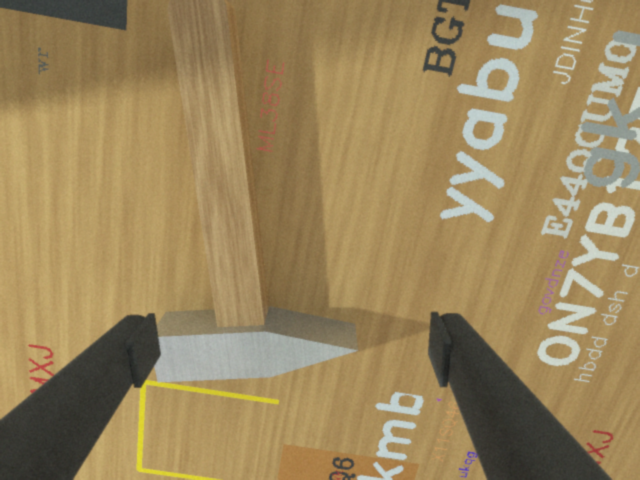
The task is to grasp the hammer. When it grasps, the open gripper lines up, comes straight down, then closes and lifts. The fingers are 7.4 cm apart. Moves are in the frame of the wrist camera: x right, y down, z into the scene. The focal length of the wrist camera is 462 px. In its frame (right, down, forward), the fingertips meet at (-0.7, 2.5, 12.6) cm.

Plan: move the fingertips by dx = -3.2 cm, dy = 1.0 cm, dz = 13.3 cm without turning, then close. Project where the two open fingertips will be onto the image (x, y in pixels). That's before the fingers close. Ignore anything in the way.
(185, 303) and (316, 302)

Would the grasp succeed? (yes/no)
yes
